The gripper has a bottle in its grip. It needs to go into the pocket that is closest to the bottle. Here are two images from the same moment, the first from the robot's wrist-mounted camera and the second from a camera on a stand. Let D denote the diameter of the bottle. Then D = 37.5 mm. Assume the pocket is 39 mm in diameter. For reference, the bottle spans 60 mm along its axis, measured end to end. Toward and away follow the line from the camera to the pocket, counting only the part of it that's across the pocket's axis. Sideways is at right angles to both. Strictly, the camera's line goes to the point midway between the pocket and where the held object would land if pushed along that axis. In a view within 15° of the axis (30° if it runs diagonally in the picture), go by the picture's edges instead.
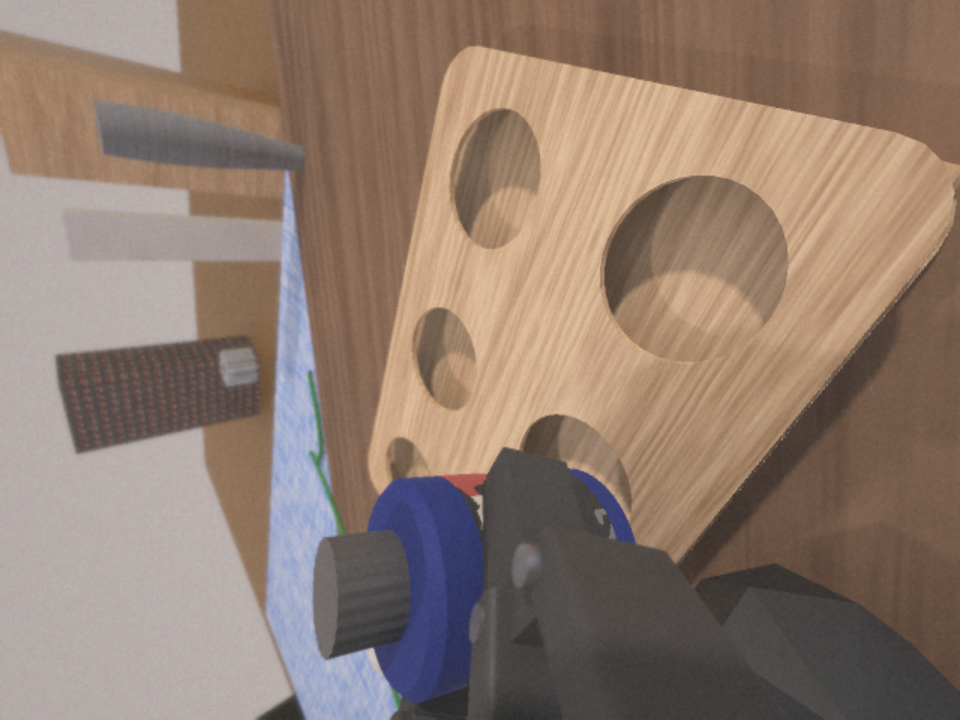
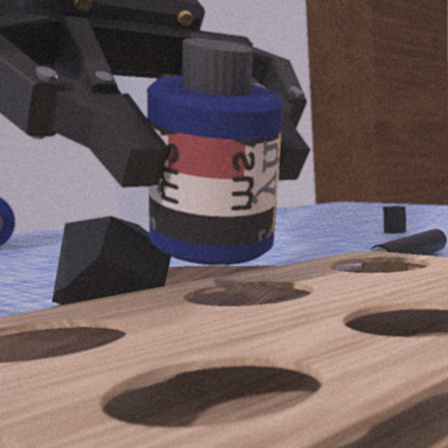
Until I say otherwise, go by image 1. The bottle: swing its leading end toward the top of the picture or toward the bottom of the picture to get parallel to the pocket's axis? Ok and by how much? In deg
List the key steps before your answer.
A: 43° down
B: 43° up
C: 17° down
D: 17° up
Leading end at [581, 547]
50 mm back along its center line: [381, 584]
If it were straight, that would be at [405, 676]
The difference has a component of 91.2 px toward the top of the picture
At about 6.27 px/mm, that's 91.2 / 6.27 = 14.5 mm
Its tail end leans asin(14.5 / 50) = 17° that way, so its leading end points toward the bottom of the picture
Answer: D
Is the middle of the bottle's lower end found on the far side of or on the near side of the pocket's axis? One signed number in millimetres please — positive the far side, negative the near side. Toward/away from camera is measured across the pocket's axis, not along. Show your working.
Image 1: leading end at [581, 547], pocket at [568, 481]
Image 2: leading end at [213, 243], pocket at [250, 292]
Let g be the gap along the axis, d the offset away from image 1's camera, and s the offset downward in image 1
s ≈ 15.2 mm
In image 1 it looks 5.2 mm out along the axis: 0.69 g + 0.72 d - 0.06 s = 5.2
In image 2 it looks 16.4 mm out along the axis: 0.98 g + 0.07 d + 0.18 s = 16.4
Solving: g = 14.3 mm, d = -5.2 mm
Answer: -5.2
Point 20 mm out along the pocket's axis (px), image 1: [521, 507]
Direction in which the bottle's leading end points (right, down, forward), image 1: [0.85, 0.08, 0.52]
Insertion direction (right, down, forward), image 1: [0.74, -0.15, 0.66]
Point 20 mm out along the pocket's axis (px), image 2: [245, 228]
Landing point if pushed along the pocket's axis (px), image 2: [216, 287]
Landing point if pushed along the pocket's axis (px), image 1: [612, 523]
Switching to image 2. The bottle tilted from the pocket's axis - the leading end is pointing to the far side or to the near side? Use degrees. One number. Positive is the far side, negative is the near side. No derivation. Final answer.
16
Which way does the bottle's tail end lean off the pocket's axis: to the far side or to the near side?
Near side
